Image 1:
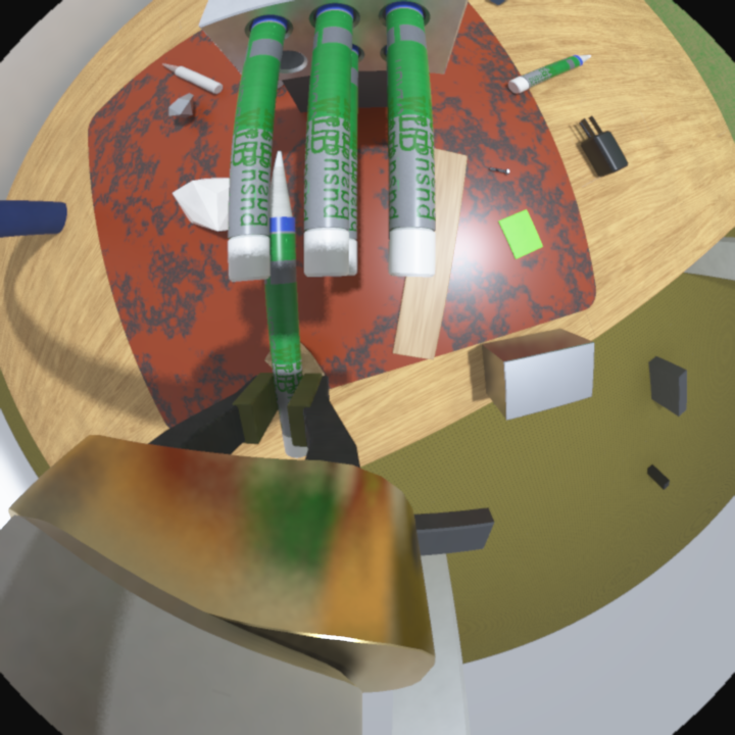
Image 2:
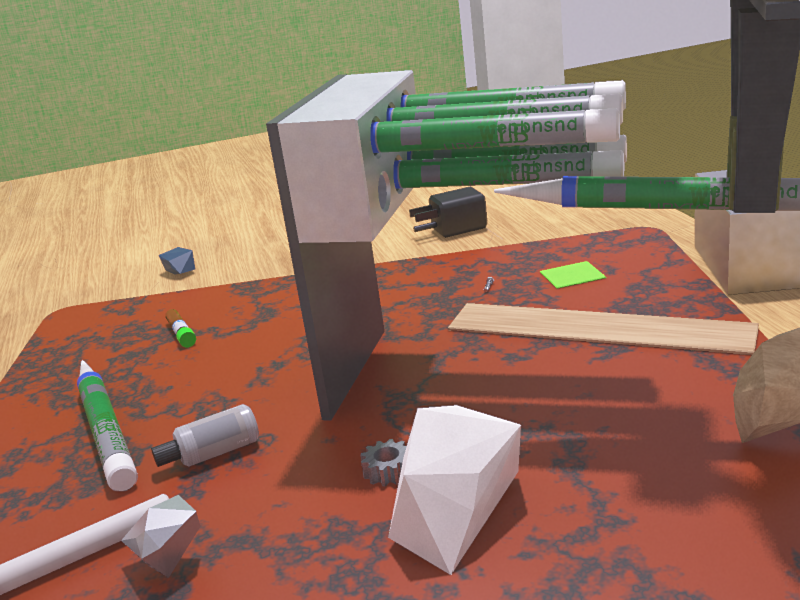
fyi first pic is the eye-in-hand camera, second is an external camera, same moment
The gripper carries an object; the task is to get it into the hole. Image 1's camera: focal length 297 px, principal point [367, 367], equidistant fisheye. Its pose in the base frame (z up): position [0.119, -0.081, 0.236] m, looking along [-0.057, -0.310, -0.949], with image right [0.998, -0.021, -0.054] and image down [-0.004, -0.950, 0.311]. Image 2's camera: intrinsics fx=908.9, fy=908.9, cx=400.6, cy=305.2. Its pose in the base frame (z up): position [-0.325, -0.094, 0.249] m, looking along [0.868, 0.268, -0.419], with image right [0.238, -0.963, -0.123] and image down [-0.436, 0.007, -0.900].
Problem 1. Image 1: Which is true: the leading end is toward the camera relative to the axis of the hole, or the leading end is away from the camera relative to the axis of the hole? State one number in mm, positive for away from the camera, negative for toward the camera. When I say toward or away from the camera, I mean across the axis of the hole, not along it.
1.4
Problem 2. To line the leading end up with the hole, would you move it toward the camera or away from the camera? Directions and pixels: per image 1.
toward
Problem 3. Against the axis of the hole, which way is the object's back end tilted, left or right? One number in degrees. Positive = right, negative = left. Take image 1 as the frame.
1.1
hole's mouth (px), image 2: [384, 191]
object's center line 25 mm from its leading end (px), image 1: [278, 204]
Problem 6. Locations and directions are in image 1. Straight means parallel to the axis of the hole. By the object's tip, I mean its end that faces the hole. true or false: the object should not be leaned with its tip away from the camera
false
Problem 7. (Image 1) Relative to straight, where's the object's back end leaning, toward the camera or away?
It's leaning away from the camera.
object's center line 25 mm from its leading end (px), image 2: [548, 191]
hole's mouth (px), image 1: [286, 62]
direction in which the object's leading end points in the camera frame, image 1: [0.00, -0.93, -0.36]
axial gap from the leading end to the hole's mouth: 53.4 mm
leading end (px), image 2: [494, 191]
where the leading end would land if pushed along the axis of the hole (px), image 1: [287, 64]
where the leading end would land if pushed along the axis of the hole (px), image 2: [385, 194]
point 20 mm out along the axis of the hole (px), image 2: [424, 190]
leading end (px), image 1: [279, 151]
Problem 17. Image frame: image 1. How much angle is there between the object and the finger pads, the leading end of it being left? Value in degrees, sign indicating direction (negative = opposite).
0.2
